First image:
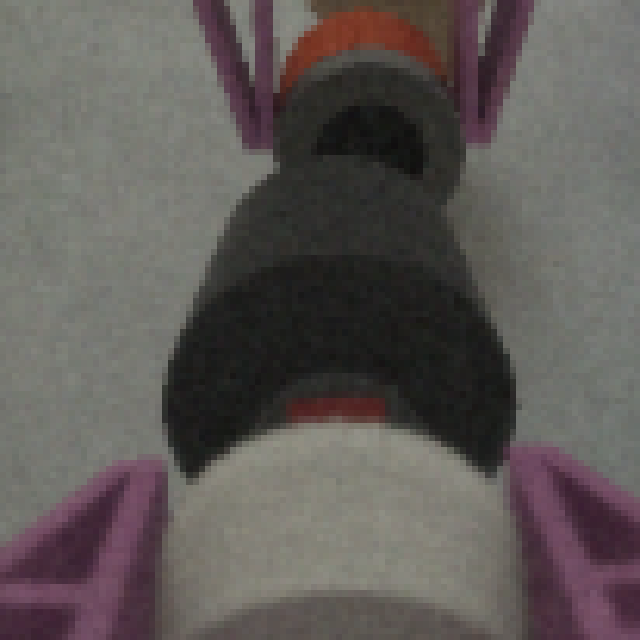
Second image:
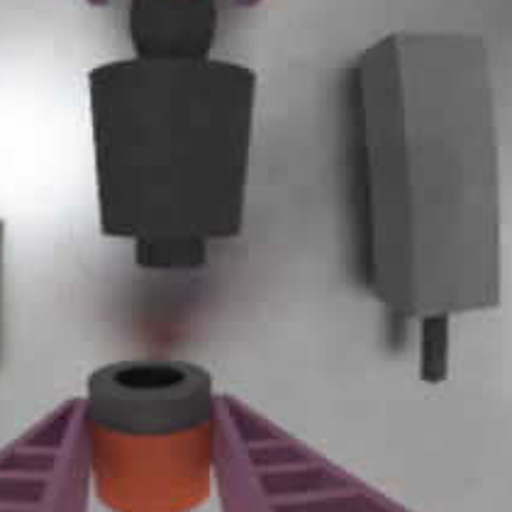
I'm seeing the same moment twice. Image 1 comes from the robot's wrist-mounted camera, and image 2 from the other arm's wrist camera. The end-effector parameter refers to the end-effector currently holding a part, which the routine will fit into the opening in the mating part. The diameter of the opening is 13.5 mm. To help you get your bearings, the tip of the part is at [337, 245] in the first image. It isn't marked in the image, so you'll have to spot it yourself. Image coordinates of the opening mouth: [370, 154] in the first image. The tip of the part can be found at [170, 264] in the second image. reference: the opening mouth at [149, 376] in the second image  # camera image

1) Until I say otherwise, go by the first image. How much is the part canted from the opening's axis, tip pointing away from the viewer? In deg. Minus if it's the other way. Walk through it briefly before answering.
If it were straight, the part would be seen about 25° from end-on
It's seen about 25° from end-on
Its rear end leans 25 - 25 = 0°
Answer: 0
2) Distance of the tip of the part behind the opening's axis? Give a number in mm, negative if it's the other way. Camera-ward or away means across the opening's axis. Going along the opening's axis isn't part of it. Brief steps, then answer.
The first image: tip at [337, 245], opening at [370, 154]
The second image: tip at [170, 264], opening at [149, 376]
Let g be the gap along the axis, d the offset away from the first image's camera, and s the offset to the right in the first image
s ≈ -4.5 mm
In the first image it looks 9.4 mm out along the axis: 0.36 g + 0.93 d + 0.03 s = 9.4
In the second image it looks 20.4 mm out along the axis: 0.94 g + 0.33 d - 0.02 s = 20.4
Solving: g = 20.8 mm, d = 2.2 mm
Answer: 2.2
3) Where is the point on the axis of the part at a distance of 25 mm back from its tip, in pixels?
[338, 359]
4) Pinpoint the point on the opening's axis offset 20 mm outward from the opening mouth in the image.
[377, 221]
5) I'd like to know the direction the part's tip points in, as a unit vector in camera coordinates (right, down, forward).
[-0.05, -0.31, 0.95]
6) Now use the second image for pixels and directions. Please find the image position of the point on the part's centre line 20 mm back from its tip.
[171, 155]
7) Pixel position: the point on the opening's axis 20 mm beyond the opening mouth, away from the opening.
[146, 271]
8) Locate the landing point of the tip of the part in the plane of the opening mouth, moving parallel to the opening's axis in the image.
[172, 372]
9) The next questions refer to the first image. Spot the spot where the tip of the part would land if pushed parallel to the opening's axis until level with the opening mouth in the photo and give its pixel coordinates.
[334, 173]
